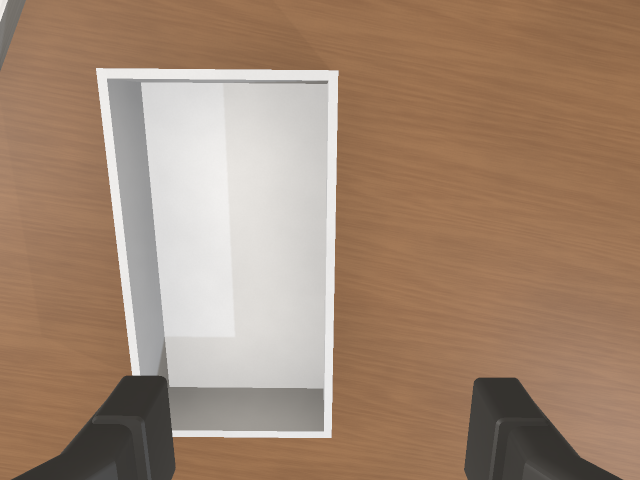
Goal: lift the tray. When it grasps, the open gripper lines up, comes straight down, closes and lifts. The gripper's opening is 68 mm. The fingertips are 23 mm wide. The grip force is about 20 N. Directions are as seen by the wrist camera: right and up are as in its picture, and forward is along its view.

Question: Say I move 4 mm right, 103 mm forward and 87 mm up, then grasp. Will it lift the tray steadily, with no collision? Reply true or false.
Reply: true

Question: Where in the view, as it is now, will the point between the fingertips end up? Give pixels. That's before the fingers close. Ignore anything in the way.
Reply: (328, 140)

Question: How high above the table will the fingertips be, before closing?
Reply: 32 mm

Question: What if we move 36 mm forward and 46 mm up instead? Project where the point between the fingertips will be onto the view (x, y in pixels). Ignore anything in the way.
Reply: (320, 230)

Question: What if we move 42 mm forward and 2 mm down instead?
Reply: (320, 378)
